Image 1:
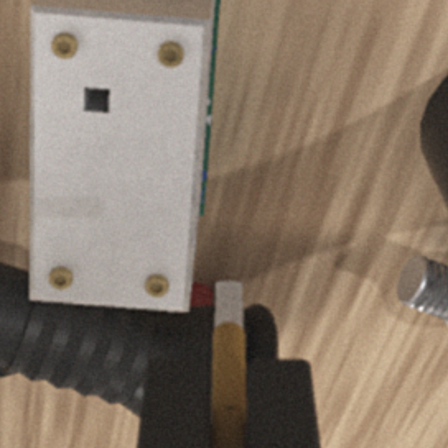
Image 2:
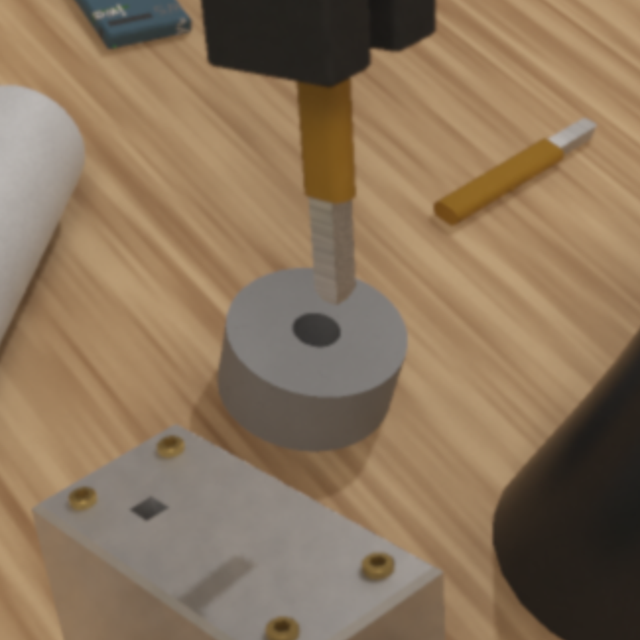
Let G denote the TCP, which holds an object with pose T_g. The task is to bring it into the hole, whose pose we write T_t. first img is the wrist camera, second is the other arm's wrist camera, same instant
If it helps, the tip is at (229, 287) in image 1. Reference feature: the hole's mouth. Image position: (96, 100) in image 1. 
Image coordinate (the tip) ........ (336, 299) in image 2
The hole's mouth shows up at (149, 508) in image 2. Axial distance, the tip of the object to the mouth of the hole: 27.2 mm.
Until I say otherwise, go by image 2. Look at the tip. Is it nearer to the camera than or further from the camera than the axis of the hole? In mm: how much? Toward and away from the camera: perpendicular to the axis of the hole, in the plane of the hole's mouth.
1 mm further
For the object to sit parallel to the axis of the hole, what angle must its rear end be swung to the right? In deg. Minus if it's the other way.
-1
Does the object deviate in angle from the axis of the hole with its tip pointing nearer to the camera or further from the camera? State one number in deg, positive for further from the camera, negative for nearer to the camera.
-1
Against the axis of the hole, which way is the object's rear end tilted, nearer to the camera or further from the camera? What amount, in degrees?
1° further
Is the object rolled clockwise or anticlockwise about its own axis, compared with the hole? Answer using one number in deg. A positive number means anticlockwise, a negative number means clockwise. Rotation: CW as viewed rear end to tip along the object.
4
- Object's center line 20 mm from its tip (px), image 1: (228, 371)
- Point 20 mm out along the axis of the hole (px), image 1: (77, 150)
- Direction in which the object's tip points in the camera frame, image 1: [0.00, -0.40, 0.91]
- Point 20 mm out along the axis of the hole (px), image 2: (126, 385)
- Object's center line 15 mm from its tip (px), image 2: (329, 186)
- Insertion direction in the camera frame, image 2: [0.18, 0.78, 0.59]
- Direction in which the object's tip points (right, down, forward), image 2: [0.17, 0.79, 0.59]
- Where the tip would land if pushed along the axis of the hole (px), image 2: (349, 477)
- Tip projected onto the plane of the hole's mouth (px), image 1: (232, 202)
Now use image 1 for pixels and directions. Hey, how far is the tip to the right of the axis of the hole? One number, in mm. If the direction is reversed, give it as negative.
24
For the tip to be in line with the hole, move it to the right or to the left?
Left
